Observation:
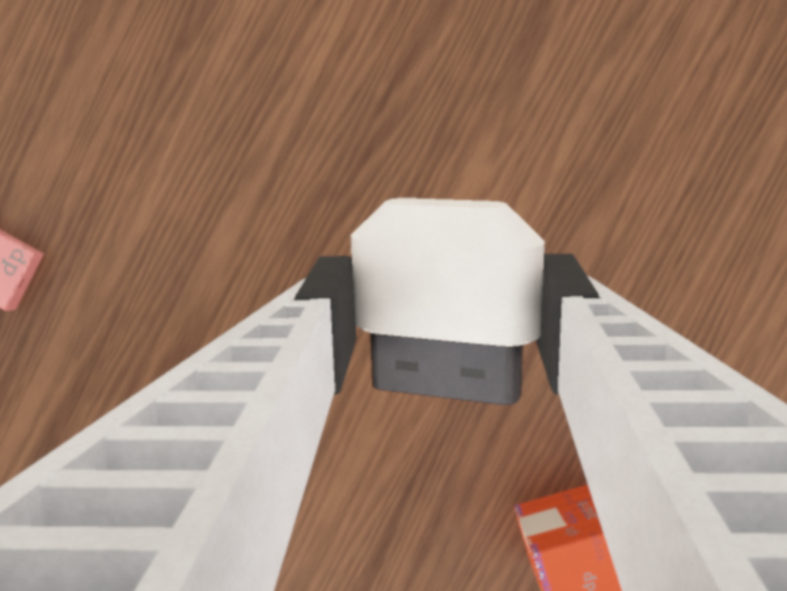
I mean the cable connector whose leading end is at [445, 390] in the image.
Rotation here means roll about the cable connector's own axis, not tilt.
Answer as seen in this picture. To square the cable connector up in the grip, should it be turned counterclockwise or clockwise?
counterclockwise

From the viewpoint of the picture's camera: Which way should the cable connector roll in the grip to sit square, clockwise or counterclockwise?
counterclockwise

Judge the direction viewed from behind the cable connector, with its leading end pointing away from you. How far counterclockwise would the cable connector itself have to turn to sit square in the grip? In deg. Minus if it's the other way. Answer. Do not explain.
17
